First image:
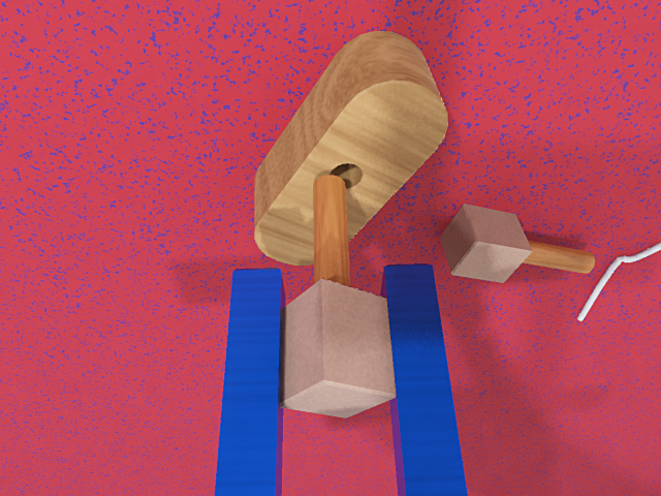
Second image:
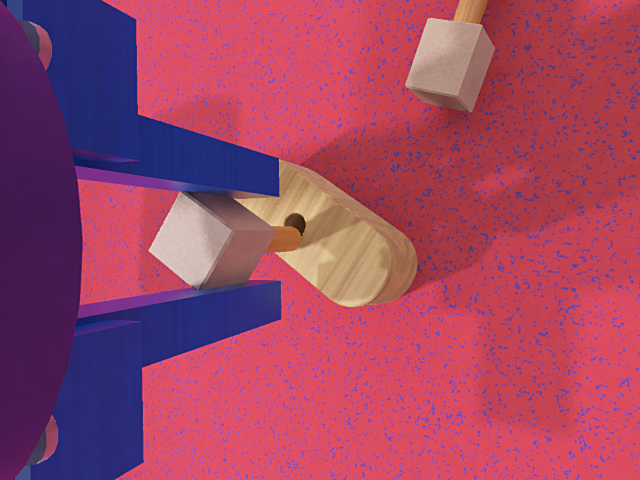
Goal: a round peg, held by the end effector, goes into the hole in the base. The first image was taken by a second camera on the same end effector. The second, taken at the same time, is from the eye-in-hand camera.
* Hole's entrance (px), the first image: [346, 177]
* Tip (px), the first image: [329, 185]
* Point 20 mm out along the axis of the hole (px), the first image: [357, 242]
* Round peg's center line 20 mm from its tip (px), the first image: [331, 262]
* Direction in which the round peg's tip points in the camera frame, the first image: [-0.02, -0.84, 0.54]
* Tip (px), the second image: [289, 239]
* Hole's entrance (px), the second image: [294, 225]
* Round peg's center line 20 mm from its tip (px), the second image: [256, 239]
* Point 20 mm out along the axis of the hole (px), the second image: [252, 219]
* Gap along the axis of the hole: 0.22 cm
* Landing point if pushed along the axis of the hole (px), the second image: [294, 239]
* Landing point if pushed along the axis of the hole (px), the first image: [328, 178]

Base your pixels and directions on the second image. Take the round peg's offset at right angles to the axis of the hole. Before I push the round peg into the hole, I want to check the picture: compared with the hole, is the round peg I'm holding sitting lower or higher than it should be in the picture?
lower

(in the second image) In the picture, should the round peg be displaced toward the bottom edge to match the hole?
No

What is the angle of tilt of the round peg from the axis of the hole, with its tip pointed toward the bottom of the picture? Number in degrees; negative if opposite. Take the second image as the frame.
-2.8

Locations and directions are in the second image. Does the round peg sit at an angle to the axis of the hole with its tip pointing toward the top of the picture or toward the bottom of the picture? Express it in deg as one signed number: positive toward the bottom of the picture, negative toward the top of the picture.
-2.8

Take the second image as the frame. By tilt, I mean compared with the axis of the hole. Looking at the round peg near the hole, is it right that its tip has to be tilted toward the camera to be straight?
Yes

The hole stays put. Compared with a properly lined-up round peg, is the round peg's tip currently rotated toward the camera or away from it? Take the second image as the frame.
The tip is rotated 9.2° away from the camera.

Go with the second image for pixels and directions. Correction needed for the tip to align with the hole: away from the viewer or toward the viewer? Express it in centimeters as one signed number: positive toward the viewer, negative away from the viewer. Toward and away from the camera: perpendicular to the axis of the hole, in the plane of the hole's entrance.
-0.06

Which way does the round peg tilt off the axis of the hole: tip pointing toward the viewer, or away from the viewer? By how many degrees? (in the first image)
8.3° toward

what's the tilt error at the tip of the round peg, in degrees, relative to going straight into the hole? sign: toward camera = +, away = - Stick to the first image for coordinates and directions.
+8.3°
